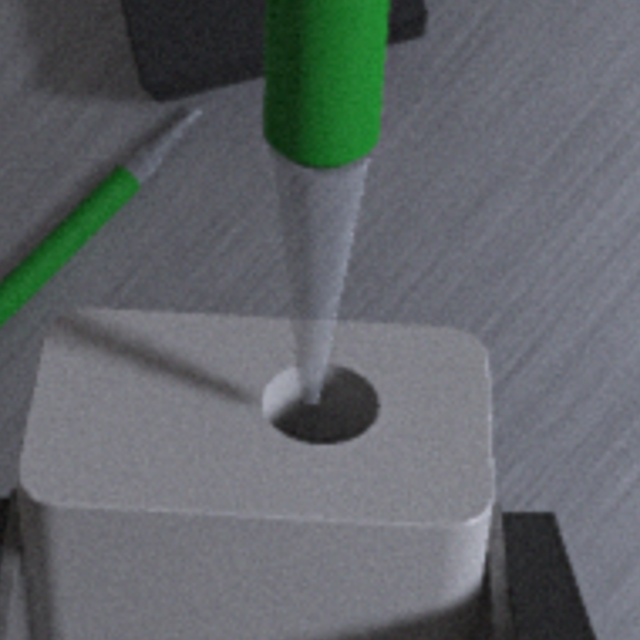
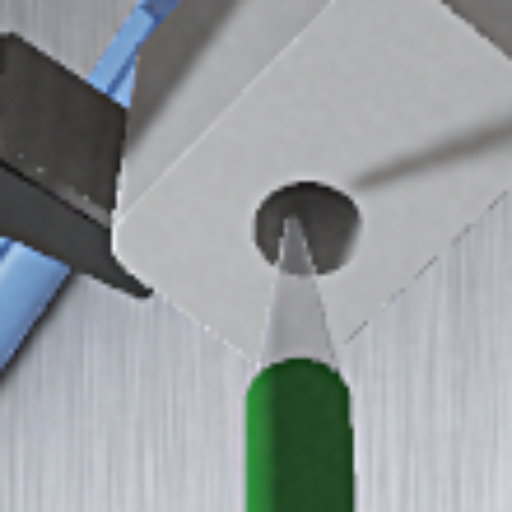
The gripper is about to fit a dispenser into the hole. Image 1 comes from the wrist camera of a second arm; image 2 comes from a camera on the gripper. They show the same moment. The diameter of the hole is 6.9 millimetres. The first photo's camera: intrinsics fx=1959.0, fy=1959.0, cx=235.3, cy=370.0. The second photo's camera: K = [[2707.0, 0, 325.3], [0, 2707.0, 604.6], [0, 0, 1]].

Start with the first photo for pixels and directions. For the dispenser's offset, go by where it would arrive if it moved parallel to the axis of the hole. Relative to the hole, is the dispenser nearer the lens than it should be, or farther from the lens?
Nearer

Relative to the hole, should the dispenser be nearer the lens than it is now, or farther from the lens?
Farther

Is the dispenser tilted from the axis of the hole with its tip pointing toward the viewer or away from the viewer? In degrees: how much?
2 deg toward

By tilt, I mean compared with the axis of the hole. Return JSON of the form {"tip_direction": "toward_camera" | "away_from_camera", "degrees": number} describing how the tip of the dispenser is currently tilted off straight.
{"tip_direction": "toward_camera", "degrees": 2}
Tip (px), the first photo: x=309, y=398
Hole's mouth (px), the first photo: x=321, y=403
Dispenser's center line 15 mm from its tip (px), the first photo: x=319, y=184
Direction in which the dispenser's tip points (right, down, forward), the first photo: [-0.01, 0.76, 0.65]
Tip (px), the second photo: x=293, y=223
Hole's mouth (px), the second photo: x=308, y=229
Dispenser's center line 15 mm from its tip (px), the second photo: x=297, y=367
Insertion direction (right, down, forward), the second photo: [0.01, -0.64, 0.77]
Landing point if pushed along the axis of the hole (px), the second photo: x=294, y=207
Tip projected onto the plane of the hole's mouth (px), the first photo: x=308, y=422
